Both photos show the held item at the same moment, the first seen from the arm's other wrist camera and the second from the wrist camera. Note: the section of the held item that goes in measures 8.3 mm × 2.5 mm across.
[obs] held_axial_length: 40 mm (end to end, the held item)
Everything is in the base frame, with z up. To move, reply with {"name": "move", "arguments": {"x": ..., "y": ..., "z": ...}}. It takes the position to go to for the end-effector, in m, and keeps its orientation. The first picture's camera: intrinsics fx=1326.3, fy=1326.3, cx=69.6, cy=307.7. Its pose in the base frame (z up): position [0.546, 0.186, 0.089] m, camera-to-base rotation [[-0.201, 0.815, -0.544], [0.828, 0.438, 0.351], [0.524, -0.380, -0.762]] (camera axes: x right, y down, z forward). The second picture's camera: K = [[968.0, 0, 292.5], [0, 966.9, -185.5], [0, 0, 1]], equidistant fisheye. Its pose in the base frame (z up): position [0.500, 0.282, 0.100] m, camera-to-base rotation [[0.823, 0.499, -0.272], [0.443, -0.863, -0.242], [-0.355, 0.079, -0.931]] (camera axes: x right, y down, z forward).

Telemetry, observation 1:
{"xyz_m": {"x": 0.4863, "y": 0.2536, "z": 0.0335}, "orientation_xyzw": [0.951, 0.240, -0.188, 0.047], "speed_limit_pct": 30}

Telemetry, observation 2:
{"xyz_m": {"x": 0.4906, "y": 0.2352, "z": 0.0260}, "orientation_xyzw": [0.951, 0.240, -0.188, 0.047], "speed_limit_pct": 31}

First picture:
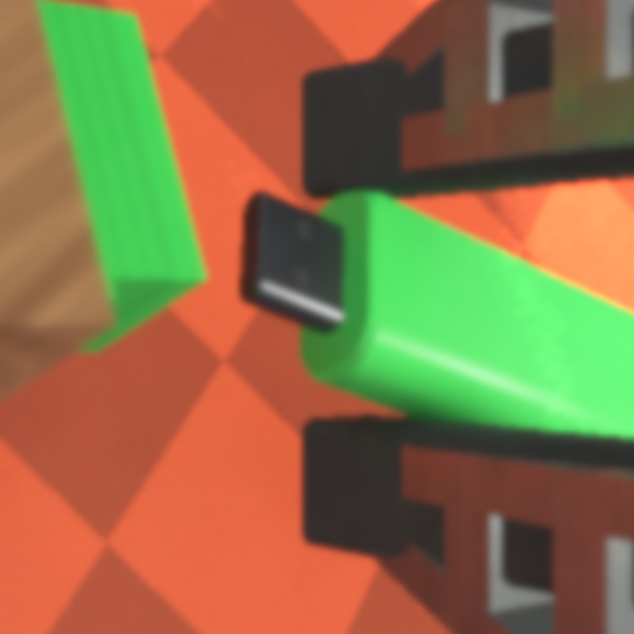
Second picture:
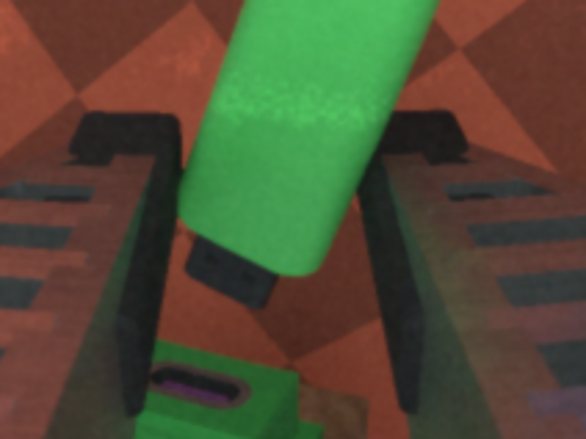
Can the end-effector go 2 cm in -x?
{"name": "move", "arguments": {"x": 0.4706, "y": 0.2352, "z": 0.0260}}
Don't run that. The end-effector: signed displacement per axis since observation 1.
{"x": 0.0043, "y": -0.0184, "z": -0.0075}
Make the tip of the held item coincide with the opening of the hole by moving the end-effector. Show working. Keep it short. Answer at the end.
Now at {"x": 0.4906, "y": 0.2352, "z": 0.0260}
Move by {"x": 0.0030, "y": -0.0110, "z": 0.0018}
x: 0.4906 + 0.0030 = 0.4936
y: 0.2352 - 0.0110 = 0.2242
z: 0.0260 + 0.0018 = 0.0278
Final answer: {"name": "move", "arguments": {"x": 0.4936, "y": 0.2242, "z": 0.0278}}
